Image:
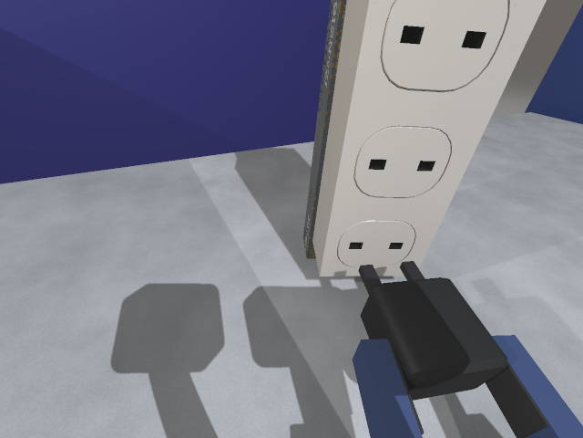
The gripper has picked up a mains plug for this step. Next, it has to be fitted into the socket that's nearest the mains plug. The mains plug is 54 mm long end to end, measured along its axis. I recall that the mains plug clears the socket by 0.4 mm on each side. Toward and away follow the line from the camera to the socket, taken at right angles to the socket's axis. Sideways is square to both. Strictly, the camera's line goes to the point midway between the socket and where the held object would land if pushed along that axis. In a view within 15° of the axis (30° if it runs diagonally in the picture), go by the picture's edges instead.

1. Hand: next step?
Swing the mains plug's rear end 2 deg left and 8 deg closer to the camera, pivoting on its tip. Move the mains plug 1.1 mm closer to the camera. Then push it straight in.
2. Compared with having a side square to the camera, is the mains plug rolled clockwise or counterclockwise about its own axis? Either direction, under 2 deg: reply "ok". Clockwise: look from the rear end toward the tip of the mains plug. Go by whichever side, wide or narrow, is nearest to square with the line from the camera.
clockwise
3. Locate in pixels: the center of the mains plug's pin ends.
(385, 265)
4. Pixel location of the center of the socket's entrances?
(376, 245)
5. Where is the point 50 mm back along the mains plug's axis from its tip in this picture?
(444, 373)
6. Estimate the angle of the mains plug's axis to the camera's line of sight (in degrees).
58 deg
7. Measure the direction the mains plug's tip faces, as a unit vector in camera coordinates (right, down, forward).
[-0.16, -0.65, 0.74]
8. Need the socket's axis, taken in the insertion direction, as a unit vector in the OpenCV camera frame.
[-0.07, -0.58, 0.81]
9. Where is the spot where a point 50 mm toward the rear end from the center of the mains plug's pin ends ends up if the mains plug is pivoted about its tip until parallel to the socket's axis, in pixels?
(436, 369)
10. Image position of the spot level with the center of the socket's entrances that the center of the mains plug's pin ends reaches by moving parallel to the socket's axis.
(376, 247)
